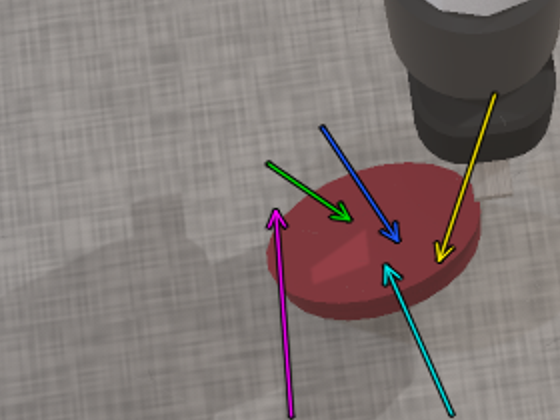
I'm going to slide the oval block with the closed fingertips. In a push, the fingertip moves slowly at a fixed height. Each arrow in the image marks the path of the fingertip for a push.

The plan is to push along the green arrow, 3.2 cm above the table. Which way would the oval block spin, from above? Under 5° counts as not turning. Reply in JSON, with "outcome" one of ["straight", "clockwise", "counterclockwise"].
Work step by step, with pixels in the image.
The push goes from [268, 163] to [349, 219].
In the image, it goes mostly right.
The center of mass is at [377, 243]. Projected to the push's height, it's at [375, 237].
The push's line passes through the center of mass.
Pushing right, through the center of mass, slides it with almost no turn.
Answer: {"outcome": "straight"}
